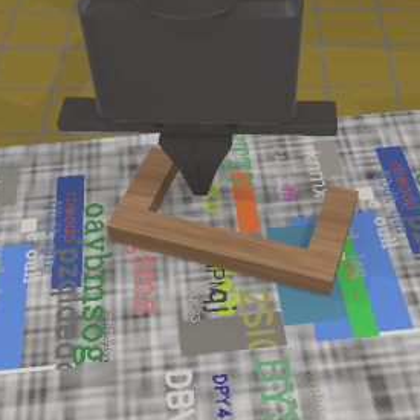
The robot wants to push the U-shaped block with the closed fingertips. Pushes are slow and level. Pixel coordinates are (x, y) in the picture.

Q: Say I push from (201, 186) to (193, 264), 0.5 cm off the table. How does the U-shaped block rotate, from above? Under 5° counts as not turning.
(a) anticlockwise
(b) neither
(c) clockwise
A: a

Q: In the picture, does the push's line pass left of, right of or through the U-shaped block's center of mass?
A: Left of it

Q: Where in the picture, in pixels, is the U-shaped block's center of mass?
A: (229, 228)

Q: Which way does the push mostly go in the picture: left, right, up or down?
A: down
